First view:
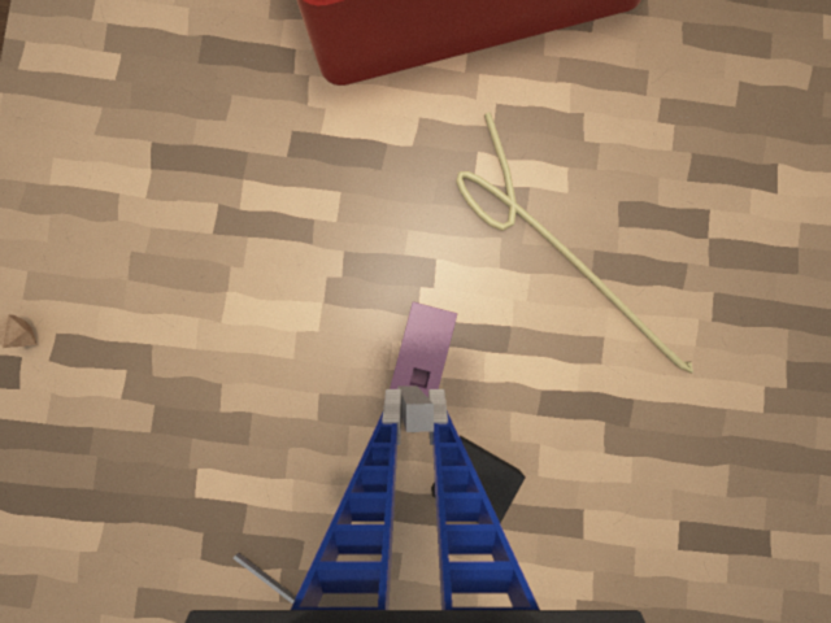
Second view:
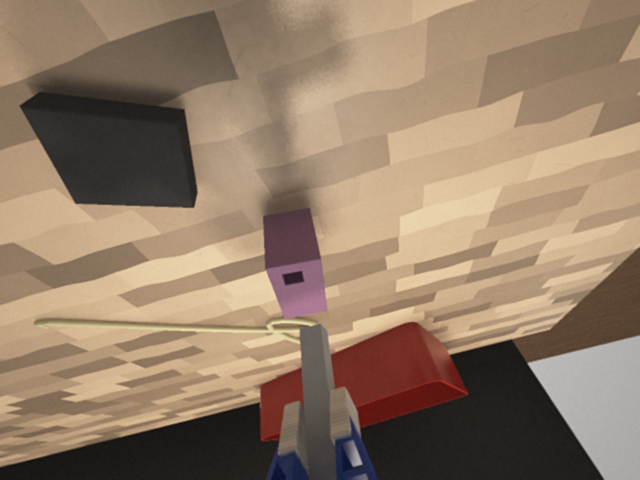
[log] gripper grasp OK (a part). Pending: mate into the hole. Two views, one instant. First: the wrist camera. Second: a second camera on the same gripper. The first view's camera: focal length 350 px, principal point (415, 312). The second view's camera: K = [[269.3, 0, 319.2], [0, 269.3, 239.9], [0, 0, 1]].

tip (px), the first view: (407, 395)
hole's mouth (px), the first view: (420, 378)
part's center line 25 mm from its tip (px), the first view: (412, 404)
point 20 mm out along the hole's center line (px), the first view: (421, 383)
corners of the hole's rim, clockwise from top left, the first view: (413, 367), (430, 372), (426, 388), (409, 384)
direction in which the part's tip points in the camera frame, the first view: [-0.11, 0.09, 0.99]
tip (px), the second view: (313, 329)
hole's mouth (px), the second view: (293, 278)
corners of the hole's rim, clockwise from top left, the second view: (282, 274), (301, 271), (304, 282), (285, 285)
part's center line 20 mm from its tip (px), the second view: (318, 382)
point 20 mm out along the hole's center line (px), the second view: (297, 314)
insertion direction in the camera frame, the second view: [-0.17, -0.73, 0.67]
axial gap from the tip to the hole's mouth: 31 mm
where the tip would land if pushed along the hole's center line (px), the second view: (304, 270)
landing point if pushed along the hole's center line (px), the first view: (407, 385)
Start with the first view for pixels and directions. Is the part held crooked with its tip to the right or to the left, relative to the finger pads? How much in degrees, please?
6 degrees left
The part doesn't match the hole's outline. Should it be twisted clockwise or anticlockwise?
clockwise
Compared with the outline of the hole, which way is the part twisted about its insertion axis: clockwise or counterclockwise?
It's twisted counterclockwise.
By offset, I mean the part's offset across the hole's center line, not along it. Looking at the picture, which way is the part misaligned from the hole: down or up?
Down
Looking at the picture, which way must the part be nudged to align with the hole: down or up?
Up
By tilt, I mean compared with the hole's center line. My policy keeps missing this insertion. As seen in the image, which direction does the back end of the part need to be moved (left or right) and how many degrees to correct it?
Left, 5 degrees
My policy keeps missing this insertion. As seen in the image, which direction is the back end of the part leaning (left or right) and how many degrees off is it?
Right, 5 degrees
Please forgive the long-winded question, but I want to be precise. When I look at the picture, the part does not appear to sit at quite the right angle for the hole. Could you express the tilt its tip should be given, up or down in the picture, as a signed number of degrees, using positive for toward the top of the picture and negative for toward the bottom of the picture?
+3°
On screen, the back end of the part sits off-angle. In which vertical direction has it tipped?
Up
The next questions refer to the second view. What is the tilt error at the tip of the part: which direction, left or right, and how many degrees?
Right, 3°
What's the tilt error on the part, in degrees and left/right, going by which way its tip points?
3° right
